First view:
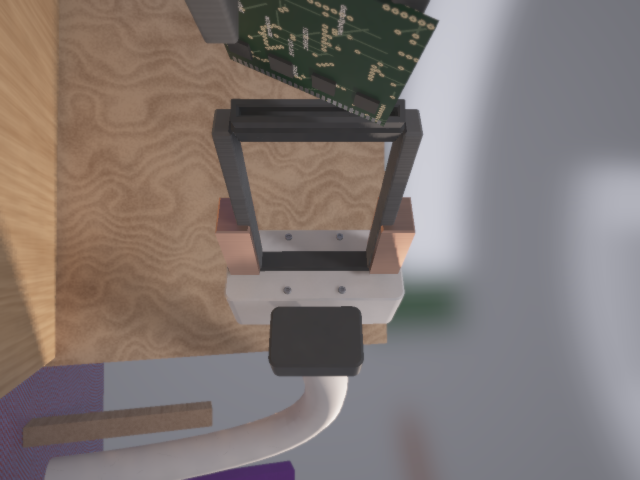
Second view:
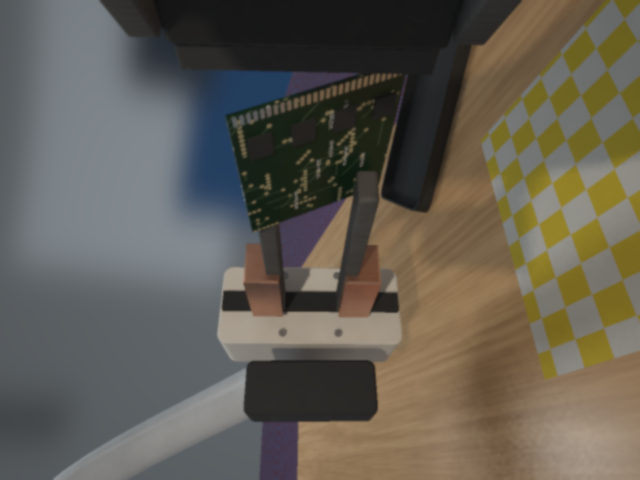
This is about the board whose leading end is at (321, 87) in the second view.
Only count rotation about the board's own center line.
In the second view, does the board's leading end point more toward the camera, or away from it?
toward

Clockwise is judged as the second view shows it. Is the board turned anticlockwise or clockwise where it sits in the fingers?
anticlockwise

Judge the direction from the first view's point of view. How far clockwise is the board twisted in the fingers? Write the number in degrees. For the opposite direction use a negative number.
24

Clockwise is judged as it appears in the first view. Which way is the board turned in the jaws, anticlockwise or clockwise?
clockwise
